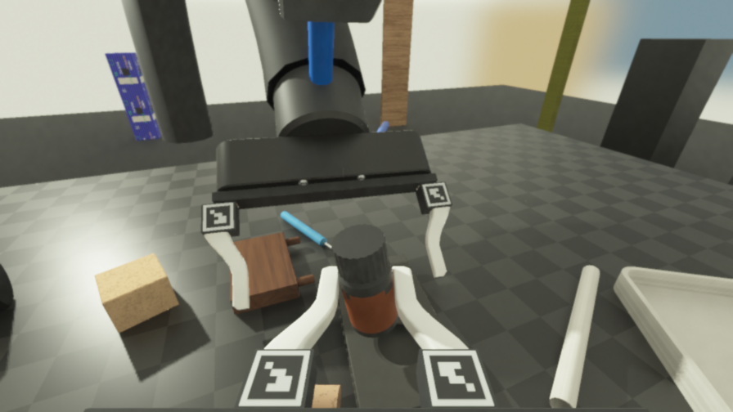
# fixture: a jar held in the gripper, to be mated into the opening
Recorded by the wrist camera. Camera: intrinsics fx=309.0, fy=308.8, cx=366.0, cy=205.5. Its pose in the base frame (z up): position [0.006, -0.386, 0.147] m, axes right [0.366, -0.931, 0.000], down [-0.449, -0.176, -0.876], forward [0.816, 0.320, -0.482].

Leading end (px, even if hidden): (374, 319)
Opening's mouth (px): (402, 341)
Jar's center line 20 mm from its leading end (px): (368, 287)
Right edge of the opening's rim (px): (427, 343)
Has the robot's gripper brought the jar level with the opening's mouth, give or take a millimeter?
No
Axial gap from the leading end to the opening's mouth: 12 mm
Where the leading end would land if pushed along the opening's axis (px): (374, 338)
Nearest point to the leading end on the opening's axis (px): (404, 322)
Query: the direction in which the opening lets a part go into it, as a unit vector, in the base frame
[0.00, 0.00, -1.00]
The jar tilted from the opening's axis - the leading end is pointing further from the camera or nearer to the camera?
Further
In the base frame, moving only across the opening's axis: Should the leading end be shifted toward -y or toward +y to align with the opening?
-y
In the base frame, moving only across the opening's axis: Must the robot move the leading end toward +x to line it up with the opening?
Yes
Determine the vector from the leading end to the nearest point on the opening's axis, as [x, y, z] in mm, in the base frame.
[3.1, -12.2, 0.0]
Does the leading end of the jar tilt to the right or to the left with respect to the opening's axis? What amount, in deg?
8 degrees right
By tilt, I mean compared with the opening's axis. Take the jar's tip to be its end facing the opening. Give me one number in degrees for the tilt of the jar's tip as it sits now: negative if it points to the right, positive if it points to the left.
-8°
